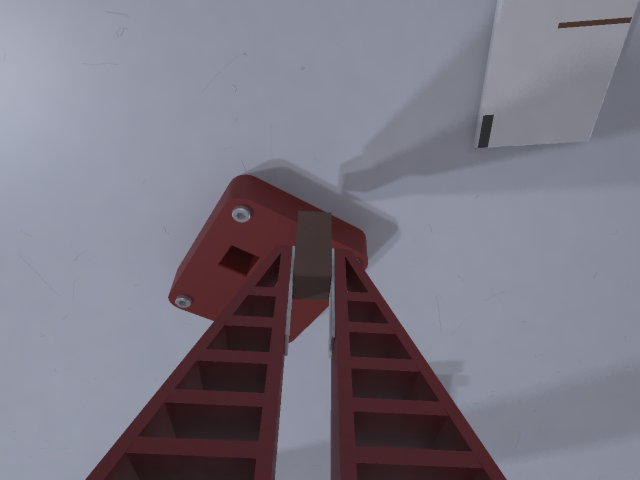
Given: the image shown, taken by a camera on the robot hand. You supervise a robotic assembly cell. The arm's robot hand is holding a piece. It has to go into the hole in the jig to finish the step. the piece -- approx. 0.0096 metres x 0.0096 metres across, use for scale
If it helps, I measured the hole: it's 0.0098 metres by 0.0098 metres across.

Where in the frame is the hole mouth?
(239, 261)

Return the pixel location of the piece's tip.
(313, 223)

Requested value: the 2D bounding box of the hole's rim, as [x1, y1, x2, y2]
[219, 246, 259, 276]

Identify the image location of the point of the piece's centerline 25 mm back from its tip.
(311, 288)

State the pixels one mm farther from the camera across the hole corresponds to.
2.2

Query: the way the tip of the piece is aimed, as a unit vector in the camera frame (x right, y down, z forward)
[0.02, -0.68, 0.73]

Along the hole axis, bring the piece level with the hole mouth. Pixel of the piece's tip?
(314, 219)

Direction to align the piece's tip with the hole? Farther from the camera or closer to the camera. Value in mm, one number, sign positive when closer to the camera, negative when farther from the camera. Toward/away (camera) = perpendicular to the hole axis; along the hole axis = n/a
-21.5

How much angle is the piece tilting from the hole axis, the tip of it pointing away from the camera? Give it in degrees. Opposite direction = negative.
0

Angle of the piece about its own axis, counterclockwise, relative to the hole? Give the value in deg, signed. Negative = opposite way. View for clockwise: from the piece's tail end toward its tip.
28

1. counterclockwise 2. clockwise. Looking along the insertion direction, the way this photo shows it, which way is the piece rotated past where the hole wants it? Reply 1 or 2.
1

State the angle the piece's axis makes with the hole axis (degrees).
0 degrees
